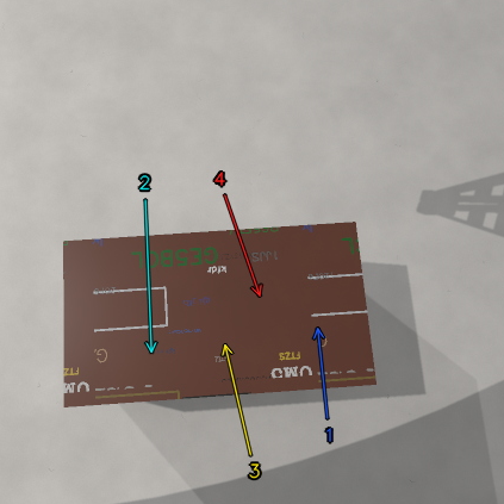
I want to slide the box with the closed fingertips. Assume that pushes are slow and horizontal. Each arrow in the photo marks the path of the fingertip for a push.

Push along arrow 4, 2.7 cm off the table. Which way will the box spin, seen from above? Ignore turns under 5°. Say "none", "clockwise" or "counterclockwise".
clockwise
